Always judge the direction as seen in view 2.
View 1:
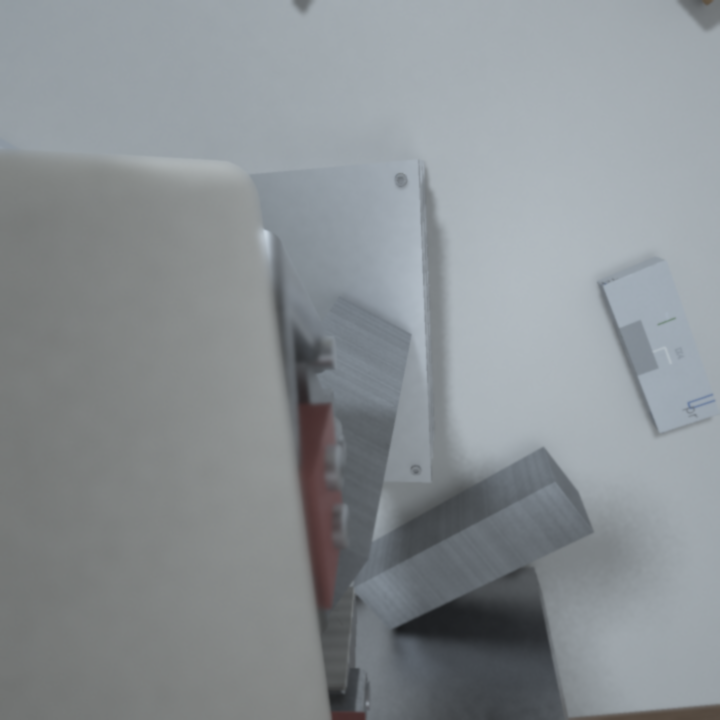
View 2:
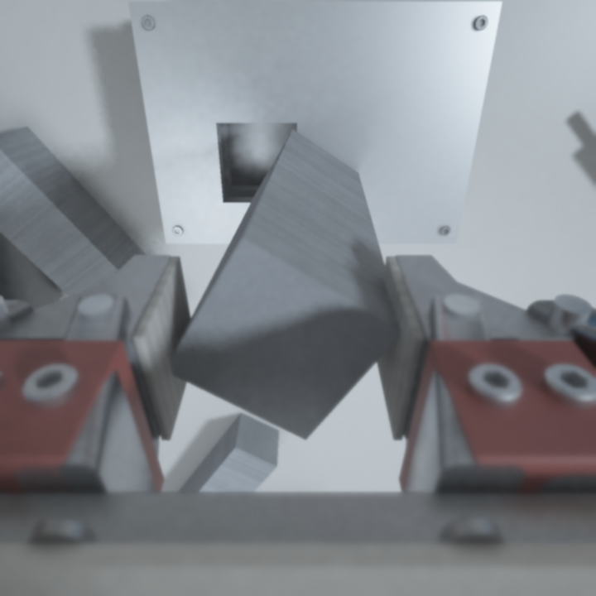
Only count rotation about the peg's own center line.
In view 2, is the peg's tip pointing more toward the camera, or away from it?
away

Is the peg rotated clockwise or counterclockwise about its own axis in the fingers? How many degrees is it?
32 degrees clockwise
